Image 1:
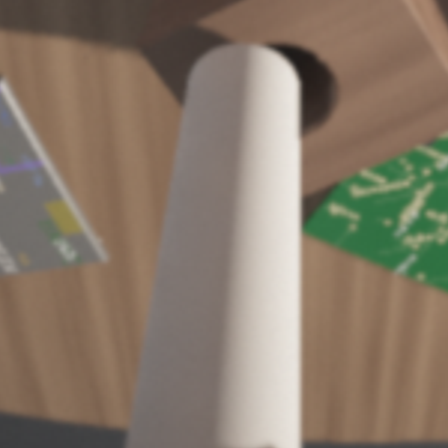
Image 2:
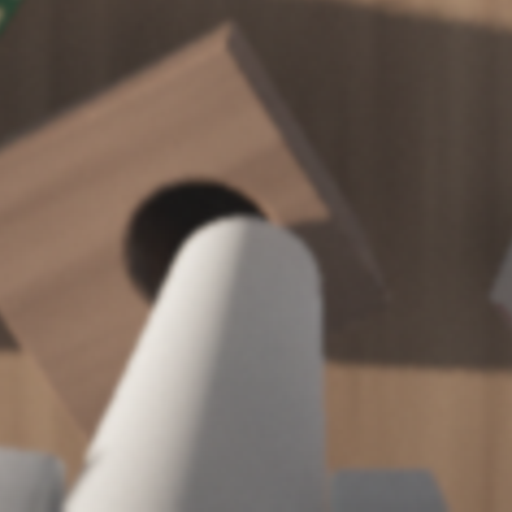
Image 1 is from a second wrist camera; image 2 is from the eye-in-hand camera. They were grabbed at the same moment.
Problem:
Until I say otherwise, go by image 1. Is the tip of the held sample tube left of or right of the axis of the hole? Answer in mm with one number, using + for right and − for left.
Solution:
-5.3

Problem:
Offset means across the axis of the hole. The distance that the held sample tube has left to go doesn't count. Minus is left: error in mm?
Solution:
-5.3 mm

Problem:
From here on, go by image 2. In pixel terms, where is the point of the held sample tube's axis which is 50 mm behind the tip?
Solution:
[217, 430]

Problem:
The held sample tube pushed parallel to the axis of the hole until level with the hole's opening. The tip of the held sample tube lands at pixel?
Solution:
[247, 277]

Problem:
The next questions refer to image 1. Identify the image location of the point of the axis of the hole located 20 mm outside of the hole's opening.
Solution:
[269, 175]

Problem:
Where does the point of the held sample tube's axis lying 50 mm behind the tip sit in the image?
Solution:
[220, 352]

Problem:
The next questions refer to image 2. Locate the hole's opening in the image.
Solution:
[202, 251]

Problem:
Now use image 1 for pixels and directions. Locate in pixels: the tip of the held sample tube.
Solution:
[243, 85]

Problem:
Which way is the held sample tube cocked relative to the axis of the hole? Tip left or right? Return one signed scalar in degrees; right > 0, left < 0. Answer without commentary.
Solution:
-2.4

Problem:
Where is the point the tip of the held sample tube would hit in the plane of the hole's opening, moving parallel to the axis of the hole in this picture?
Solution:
[245, 74]

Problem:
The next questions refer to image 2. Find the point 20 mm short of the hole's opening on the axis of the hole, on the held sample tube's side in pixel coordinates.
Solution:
[195, 295]

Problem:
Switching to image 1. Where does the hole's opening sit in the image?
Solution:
[278, 92]

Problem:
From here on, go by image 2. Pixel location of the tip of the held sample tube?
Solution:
[246, 284]

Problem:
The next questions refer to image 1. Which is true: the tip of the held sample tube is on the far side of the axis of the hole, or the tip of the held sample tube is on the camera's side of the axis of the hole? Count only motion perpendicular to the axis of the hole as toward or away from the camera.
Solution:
Camera's side

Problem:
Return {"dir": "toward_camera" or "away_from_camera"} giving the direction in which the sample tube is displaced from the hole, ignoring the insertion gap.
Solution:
{"dir": "toward_camera"}

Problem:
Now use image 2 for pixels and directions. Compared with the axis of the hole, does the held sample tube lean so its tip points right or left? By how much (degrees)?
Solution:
Right, 2.3 deg

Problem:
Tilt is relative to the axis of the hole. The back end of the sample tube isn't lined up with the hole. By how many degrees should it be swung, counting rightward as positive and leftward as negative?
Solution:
+2.3°

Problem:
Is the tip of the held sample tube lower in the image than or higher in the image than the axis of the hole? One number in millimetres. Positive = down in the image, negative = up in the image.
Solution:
3.2

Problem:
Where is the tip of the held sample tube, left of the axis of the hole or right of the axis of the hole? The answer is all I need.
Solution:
Right

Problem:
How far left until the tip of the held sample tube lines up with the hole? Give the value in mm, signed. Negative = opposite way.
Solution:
4.9
